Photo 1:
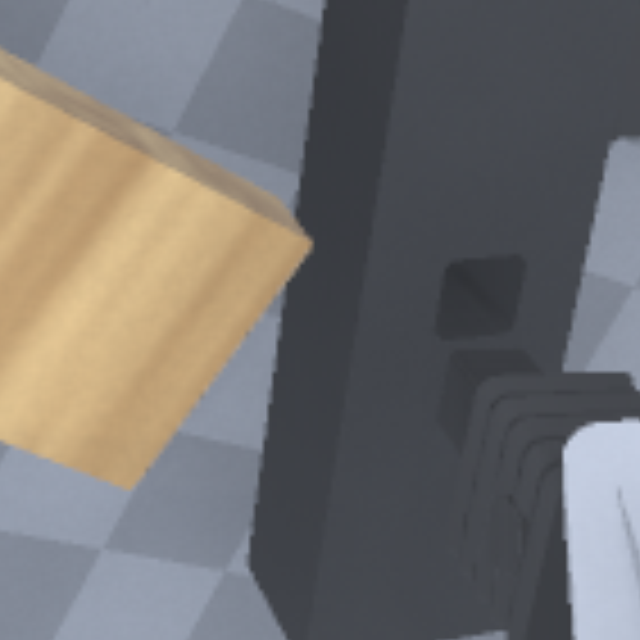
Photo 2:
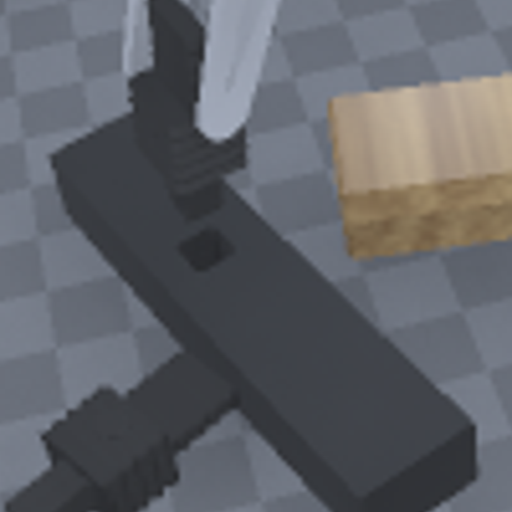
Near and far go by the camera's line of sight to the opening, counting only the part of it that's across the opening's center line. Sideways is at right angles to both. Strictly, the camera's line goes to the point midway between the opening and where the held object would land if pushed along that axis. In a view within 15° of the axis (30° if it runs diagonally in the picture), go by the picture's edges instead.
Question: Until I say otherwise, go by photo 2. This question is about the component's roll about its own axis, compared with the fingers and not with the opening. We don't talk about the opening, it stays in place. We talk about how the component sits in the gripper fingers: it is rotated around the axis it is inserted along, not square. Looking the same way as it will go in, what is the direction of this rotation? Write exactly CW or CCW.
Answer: CW
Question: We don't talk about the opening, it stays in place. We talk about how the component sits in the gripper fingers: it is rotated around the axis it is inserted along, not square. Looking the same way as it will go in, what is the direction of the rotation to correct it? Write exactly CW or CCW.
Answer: CCW
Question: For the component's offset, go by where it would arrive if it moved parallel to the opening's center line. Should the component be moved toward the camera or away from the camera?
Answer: toward the camera
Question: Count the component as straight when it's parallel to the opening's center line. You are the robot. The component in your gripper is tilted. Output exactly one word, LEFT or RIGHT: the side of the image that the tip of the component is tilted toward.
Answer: LEFT
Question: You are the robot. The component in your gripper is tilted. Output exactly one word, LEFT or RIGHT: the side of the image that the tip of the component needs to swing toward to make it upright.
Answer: RIGHT
